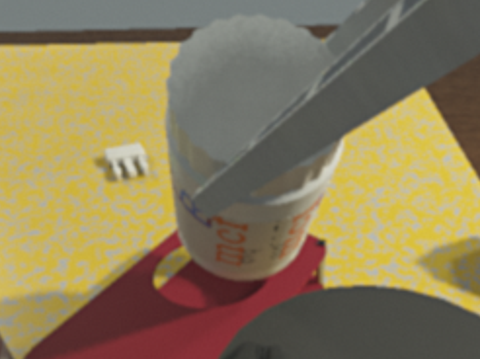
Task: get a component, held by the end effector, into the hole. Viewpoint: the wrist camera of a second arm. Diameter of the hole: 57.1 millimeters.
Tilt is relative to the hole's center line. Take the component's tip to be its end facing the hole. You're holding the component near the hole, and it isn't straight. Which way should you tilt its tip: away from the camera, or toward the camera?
toward
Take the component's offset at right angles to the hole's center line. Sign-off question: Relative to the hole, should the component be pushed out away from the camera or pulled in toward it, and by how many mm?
Out away from the camera, 7.8 mm
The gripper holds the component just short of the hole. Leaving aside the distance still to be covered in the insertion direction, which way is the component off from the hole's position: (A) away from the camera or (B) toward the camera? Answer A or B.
B
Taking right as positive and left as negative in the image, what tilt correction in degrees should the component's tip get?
4.8°
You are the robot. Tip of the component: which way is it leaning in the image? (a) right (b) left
b
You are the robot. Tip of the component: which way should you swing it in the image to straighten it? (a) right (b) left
a
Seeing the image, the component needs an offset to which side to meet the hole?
The left
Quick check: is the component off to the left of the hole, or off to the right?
It's off to the right.
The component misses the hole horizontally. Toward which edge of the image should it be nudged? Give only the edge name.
left
